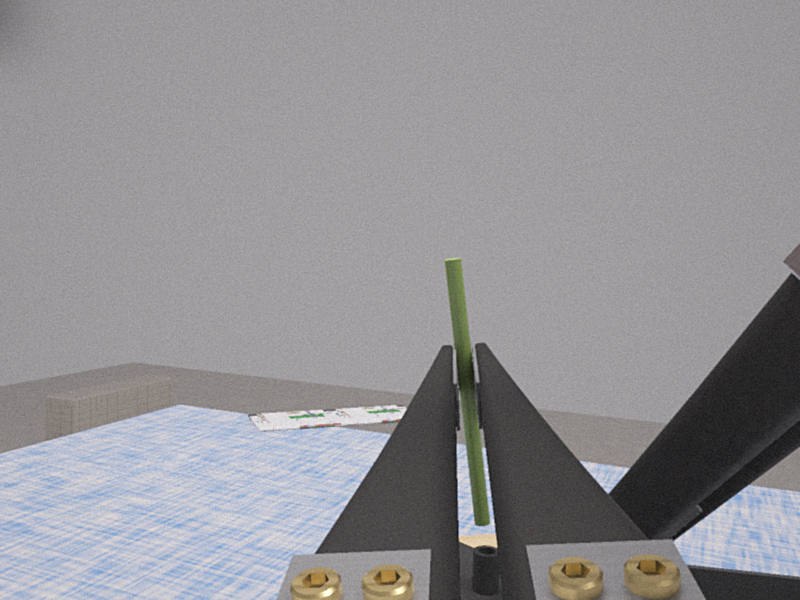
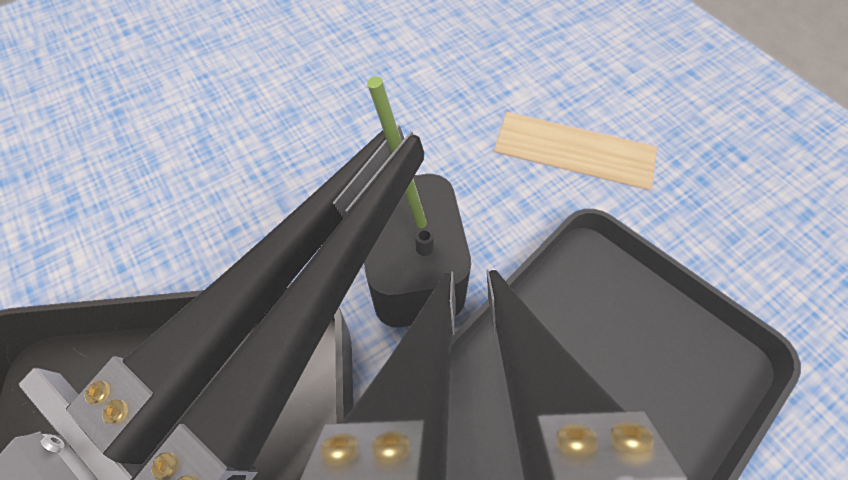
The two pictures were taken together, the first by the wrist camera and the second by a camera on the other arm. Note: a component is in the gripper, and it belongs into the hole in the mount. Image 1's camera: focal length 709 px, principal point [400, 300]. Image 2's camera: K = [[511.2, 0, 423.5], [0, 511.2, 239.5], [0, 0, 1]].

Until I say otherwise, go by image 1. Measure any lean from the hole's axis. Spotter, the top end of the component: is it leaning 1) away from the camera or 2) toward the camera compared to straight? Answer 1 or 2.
2

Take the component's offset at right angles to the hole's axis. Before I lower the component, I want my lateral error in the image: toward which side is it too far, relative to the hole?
The left.

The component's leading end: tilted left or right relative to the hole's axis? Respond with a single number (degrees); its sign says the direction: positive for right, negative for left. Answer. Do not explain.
8

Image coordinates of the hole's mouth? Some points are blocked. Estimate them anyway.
[486, 550]

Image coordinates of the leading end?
[482, 522]

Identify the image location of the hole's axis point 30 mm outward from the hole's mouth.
[491, 435]

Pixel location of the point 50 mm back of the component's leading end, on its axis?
[460, 331]

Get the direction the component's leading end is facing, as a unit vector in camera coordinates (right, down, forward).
[0.12, 0.98, 0.14]

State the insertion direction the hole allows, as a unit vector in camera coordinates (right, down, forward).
[-0.03, 1.00, 0.07]

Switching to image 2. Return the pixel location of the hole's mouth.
[424, 235]

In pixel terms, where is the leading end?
[421, 223]

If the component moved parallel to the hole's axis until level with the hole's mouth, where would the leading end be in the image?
[421, 233]

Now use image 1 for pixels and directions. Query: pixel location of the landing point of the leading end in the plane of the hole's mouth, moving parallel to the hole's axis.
[481, 550]

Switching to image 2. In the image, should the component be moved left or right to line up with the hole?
Right

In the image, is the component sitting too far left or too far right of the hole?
Left

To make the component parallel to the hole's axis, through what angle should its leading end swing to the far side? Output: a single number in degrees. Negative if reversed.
1
